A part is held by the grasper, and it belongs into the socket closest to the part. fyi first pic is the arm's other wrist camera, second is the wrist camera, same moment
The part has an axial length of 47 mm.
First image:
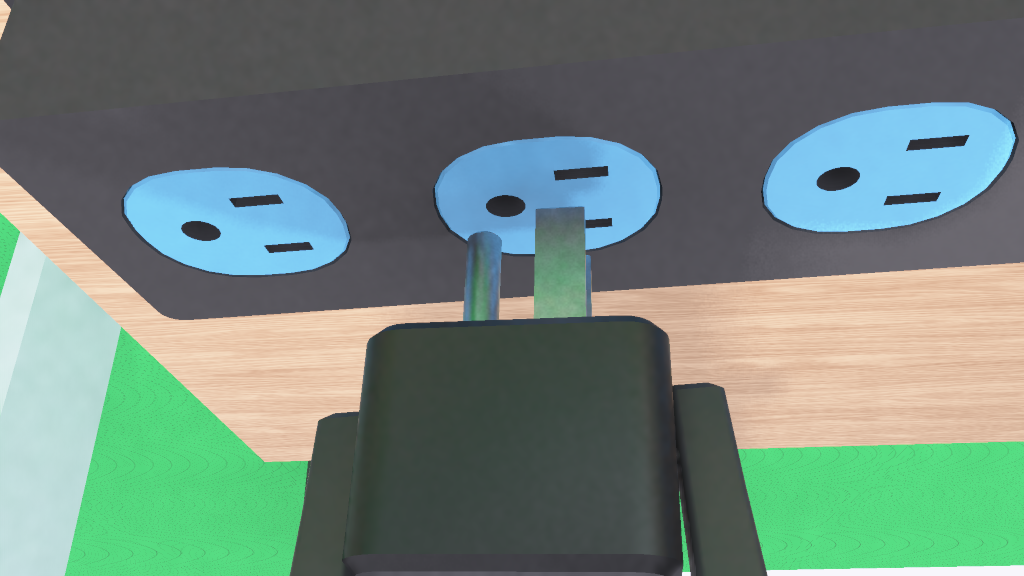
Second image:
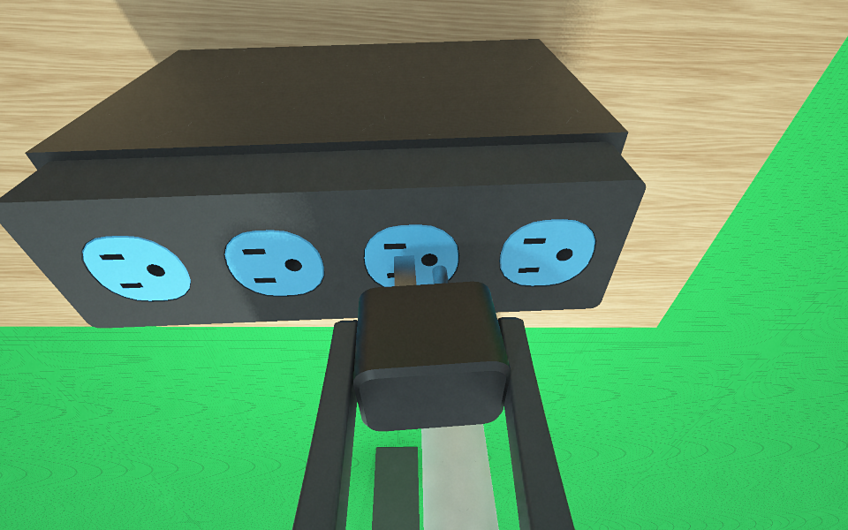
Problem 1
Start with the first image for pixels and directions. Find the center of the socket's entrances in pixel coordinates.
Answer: (547, 202)
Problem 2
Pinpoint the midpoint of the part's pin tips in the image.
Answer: (527, 236)
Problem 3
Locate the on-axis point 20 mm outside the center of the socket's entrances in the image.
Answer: (551, 333)
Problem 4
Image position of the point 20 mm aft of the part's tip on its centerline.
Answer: (524, 371)
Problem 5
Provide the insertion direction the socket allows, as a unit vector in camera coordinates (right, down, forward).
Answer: [0.00, -0.88, 0.48]
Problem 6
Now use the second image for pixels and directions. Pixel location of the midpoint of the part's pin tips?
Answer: (421, 270)
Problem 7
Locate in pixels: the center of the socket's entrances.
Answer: (411, 260)
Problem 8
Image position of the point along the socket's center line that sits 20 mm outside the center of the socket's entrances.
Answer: (412, 305)
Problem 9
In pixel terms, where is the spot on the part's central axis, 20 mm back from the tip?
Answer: (425, 318)
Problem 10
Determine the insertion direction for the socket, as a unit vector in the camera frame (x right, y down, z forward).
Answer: [-0.04, -0.67, 0.74]
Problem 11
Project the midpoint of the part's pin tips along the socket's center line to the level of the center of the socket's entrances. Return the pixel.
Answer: (420, 260)
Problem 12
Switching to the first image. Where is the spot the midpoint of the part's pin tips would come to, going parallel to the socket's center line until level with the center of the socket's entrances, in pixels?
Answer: (526, 204)
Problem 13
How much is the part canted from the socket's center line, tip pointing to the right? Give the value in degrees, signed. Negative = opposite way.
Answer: 1.9
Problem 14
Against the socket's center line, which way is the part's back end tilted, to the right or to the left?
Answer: Left
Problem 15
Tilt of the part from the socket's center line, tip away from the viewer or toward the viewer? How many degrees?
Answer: 0.2 degrees toward
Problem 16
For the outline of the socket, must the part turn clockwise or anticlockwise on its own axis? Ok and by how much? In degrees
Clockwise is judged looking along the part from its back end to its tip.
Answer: 0.0 degrees
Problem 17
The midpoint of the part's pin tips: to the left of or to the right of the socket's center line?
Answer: Left
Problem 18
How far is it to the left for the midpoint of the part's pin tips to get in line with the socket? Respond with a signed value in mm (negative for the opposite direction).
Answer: -3
